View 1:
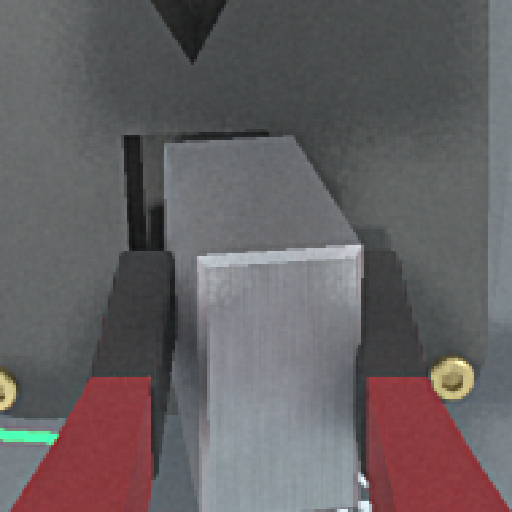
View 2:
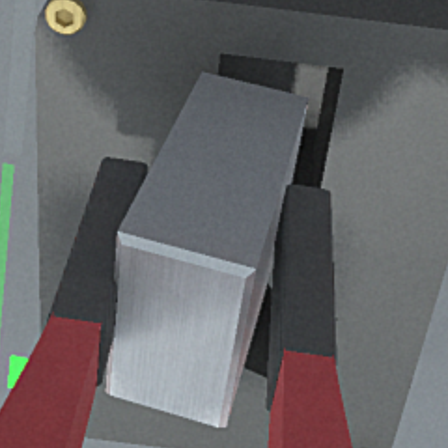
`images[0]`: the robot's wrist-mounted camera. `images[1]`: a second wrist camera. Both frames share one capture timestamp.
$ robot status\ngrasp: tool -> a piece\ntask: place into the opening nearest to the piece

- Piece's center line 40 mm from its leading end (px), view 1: (279, 381)
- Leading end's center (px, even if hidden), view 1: (229, 244)
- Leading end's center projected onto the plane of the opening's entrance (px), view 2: (244, 146)
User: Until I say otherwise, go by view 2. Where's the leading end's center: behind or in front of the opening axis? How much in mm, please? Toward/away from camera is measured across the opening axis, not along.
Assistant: Behind, 1.2 mm
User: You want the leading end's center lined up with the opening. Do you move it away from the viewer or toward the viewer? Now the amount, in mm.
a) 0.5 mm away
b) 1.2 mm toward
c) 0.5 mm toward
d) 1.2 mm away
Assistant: b
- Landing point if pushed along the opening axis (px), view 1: (229, 236)
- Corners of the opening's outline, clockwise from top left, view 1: (122, 134), (268, 130), (275, 353), (134, 357)
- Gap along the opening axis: 2.8 mm
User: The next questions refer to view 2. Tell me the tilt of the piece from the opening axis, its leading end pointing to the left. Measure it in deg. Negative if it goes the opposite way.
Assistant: -9
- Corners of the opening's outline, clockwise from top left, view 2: (219, 53), (344, 68), (314, 224), (203, 210)
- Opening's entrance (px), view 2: (269, 143)
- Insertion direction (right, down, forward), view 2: [0.07, -0.49, 0.87]
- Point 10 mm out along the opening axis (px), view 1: (197, 275)
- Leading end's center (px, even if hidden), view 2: (243, 156)
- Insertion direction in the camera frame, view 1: [0.01, -0.19, 0.98]
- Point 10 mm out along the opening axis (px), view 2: (267, 179)
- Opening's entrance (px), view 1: (200, 246)
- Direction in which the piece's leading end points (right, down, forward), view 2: [0.23, -0.47, 0.85]
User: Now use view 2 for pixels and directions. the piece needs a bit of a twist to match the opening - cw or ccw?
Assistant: ccw
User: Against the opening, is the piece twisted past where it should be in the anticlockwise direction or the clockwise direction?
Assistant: clockwise
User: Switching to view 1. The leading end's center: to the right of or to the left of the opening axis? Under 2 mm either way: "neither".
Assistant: Right
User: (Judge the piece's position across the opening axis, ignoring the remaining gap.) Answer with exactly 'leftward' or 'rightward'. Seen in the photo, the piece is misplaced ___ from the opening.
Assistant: rightward
